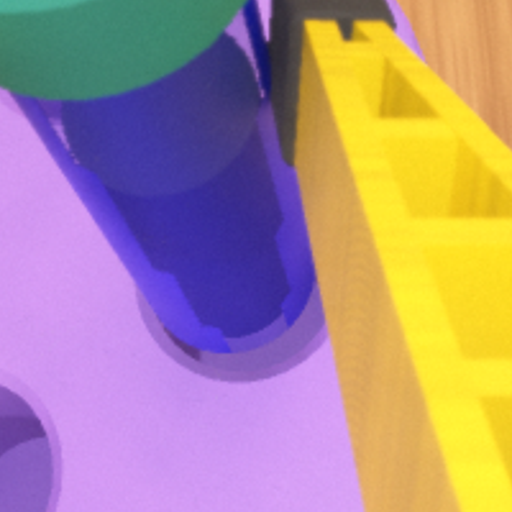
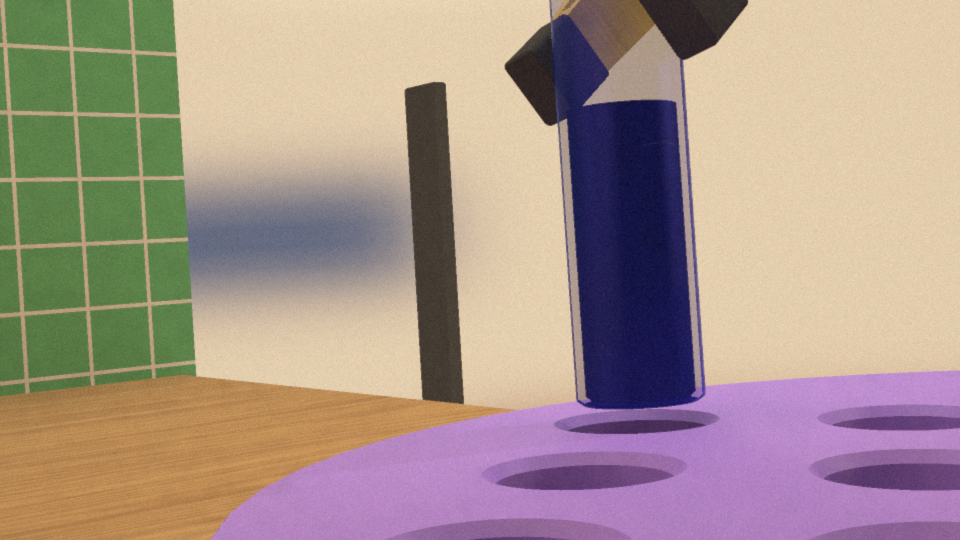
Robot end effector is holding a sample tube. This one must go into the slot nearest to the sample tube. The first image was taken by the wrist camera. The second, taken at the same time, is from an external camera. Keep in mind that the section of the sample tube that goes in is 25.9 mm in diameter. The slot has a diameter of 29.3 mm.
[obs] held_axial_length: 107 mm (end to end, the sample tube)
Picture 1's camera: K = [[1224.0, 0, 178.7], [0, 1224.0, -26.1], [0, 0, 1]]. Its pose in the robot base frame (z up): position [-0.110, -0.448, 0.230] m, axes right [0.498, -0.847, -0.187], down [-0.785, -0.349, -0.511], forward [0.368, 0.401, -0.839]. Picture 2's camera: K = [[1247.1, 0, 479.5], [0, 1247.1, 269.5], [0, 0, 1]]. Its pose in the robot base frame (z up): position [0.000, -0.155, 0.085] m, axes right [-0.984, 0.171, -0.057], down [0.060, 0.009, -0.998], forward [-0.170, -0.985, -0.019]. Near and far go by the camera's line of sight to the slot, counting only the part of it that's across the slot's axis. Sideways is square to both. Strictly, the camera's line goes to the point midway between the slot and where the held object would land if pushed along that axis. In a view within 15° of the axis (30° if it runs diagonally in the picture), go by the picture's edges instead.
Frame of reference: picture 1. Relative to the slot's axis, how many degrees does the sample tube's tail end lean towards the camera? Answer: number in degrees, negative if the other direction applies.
0.7
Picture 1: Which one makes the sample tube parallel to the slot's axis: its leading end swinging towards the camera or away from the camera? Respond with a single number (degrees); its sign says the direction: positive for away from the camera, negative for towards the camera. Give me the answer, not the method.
-0.7
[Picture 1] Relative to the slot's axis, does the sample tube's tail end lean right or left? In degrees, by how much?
Right, 1.0°
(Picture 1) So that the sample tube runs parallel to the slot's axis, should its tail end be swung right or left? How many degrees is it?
Left, 1.0°
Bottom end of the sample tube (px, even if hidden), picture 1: (229, 267)
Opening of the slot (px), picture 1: (240, 270)
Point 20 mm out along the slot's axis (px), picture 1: (219, 226)
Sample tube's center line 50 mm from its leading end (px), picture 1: (173, 134)
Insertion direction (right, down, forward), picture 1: [0.19, 0.51, 0.84]
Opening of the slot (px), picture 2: (635, 420)
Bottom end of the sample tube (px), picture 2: (640, 401)
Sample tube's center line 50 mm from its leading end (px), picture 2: (624, 153)
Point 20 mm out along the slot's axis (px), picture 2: (630, 321)
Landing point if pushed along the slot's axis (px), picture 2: (642, 420)
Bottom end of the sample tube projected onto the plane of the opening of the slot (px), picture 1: (233, 275)
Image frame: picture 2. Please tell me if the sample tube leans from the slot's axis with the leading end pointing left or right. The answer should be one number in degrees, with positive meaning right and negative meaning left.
0.7
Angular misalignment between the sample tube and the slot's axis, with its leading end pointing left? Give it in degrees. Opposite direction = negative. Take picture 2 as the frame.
-0.7
